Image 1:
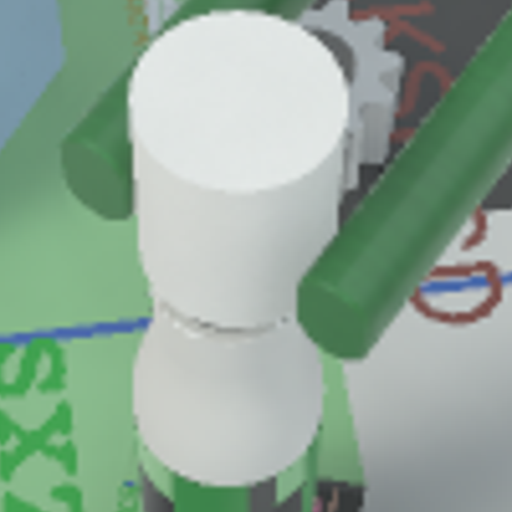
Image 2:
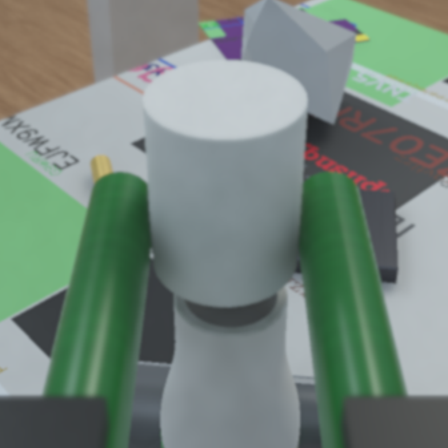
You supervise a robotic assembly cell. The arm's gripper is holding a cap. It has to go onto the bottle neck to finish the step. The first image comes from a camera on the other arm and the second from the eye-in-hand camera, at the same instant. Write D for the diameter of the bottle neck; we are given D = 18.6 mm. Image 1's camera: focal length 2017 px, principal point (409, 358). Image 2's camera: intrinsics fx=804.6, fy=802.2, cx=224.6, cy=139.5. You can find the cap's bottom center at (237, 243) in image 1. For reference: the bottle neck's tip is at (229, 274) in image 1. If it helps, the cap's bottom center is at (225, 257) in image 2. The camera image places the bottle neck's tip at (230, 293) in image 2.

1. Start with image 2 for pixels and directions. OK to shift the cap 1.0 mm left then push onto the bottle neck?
Not yet. That move goes the wrong way. Shift the cap 1.0 mm right. Then slide it straight on.
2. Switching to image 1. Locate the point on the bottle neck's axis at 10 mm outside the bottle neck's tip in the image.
(229, 231)
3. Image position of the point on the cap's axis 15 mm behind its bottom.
(238, 173)
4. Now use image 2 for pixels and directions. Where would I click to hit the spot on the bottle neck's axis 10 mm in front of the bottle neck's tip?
(231, 246)
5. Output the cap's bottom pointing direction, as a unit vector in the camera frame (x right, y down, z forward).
[0.00, 0.85, 0.53]
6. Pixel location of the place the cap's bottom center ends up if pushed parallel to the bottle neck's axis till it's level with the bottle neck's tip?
(225, 294)
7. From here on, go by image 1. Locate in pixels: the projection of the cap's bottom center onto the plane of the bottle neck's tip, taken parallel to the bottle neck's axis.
(236, 277)
